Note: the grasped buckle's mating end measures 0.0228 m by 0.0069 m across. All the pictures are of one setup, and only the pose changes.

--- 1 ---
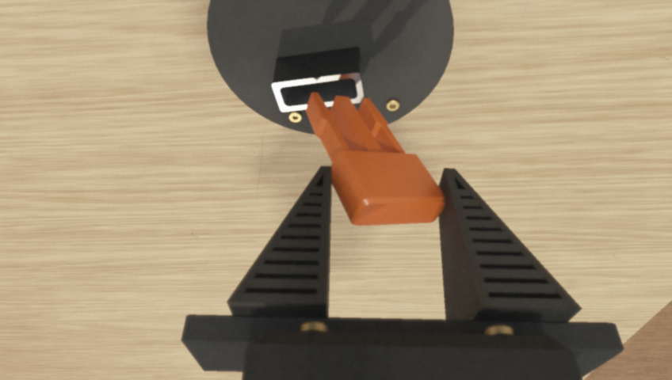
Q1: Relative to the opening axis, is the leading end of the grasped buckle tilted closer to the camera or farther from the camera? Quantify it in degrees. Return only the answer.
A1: Farther, 5°
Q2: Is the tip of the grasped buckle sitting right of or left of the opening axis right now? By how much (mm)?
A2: Right, 6 mm
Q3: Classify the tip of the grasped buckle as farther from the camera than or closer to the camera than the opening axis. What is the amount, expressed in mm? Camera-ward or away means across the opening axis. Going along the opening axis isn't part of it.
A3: Farther, 1 mm
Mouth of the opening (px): (318, 93)
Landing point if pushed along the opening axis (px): (338, 95)
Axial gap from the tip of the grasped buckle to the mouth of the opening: 4 mm

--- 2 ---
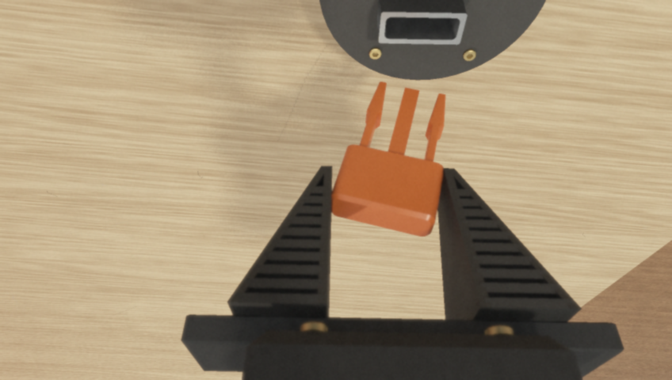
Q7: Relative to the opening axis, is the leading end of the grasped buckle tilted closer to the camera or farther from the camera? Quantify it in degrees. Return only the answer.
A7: Farther, 4°
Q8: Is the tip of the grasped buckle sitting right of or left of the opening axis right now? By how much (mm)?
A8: Left, 6 mm
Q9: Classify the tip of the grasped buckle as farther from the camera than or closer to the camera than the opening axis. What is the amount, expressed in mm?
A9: Farther, 5 mm
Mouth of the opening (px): (421, 28)
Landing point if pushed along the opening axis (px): (404, 44)
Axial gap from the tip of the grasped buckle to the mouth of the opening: 26 mm

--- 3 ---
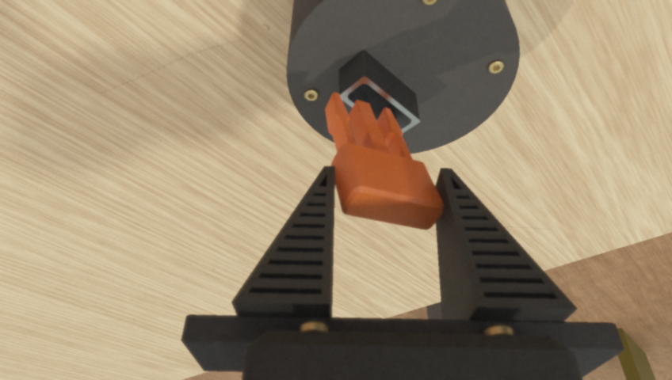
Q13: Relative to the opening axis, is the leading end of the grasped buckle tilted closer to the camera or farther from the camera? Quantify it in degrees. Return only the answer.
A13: Farther, 9°
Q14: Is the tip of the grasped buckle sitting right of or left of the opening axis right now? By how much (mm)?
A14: Left, 7 mm
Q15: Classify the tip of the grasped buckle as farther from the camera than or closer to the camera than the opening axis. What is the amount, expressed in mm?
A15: Closer, 4 mm
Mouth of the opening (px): (380, 109)
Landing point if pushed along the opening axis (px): (357, 102)
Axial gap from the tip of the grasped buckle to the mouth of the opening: 3 mm

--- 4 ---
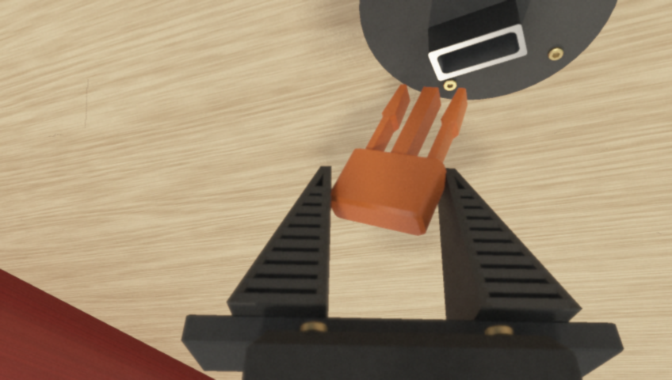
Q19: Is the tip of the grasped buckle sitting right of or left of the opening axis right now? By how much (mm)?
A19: Left, 14 mm
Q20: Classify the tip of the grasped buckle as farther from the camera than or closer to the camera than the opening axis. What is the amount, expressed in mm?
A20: Farther, 1 mm
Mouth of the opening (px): (477, 54)
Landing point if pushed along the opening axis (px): (431, 63)
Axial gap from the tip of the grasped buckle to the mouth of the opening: 15 mm

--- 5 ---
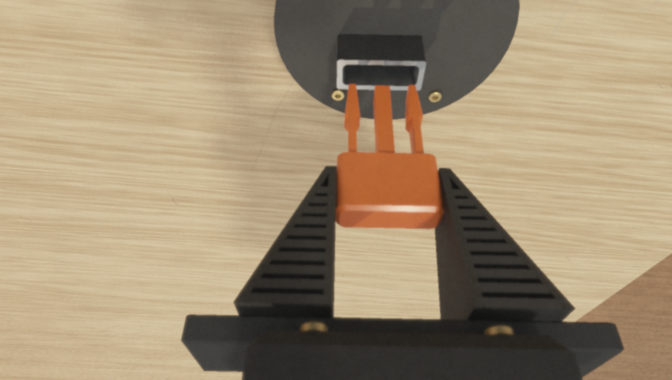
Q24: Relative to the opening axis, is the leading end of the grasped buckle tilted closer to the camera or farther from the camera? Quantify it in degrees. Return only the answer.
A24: 0°
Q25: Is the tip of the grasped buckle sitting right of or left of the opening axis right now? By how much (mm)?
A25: 0 mm
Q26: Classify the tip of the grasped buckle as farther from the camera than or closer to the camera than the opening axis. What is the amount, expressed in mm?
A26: 0 mm
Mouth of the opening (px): (380, 75)
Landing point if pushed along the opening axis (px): (380, 75)
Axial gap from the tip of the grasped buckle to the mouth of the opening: 8 mm

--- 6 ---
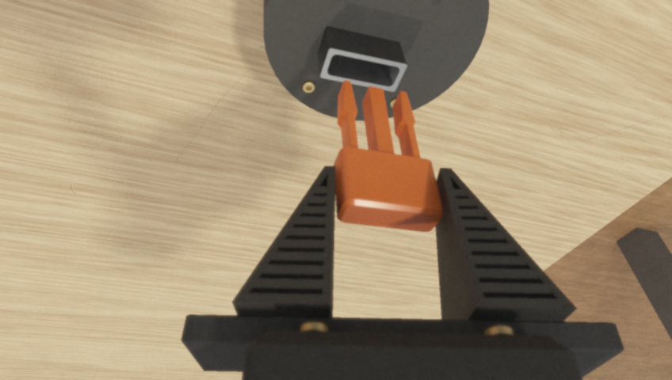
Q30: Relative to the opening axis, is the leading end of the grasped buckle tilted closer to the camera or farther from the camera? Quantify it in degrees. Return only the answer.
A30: Closer, 2°
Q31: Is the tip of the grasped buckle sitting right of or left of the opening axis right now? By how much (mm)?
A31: Right, 1 mm
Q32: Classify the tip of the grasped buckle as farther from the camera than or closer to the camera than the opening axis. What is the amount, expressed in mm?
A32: Closer, 3 mm
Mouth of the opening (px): (363, 71)
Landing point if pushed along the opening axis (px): (365, 63)
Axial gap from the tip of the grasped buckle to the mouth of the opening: 17 mm

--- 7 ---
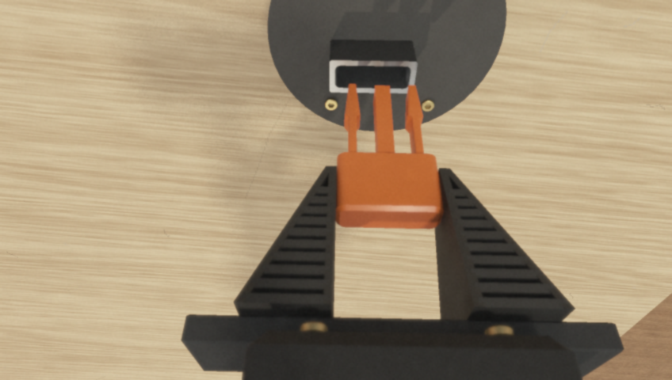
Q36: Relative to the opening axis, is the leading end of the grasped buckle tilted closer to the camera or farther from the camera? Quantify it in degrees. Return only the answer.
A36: Closer, 7°
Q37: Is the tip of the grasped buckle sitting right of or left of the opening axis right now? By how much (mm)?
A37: Right, 2 mm
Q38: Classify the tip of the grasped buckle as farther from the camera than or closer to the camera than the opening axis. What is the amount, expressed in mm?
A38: 0 mm
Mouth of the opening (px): (372, 77)
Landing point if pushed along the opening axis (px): (379, 77)
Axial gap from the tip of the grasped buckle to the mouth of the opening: 9 mm

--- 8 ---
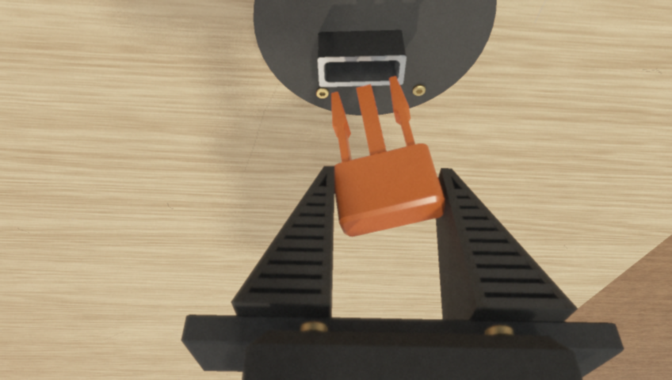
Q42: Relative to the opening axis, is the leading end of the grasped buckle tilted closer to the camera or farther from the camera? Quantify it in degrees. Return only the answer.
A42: Closer, 1°
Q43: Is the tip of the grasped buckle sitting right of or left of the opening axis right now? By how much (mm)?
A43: Right, 1 mm
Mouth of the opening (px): (361, 71)
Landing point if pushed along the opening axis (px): (363, 71)
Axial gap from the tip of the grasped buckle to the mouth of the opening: 10 mm
